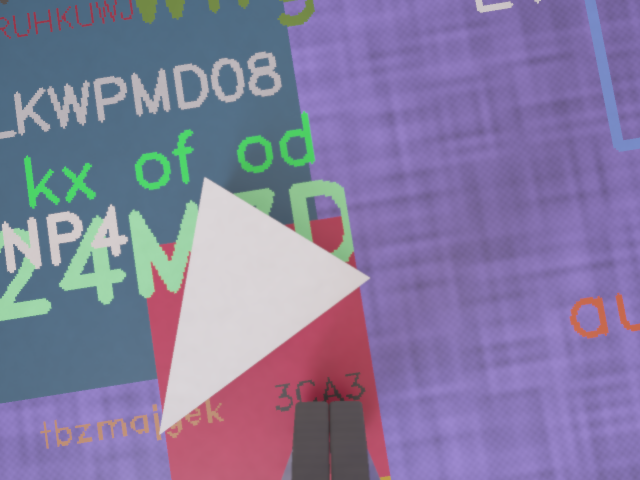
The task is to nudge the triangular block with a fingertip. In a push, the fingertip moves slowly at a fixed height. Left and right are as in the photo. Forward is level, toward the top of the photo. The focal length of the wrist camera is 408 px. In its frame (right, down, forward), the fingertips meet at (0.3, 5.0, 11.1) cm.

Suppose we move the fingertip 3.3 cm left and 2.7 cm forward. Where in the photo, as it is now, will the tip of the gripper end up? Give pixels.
(210, 321)

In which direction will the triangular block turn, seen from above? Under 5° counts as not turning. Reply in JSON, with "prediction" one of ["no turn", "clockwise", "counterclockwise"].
{"prediction": "clockwise"}
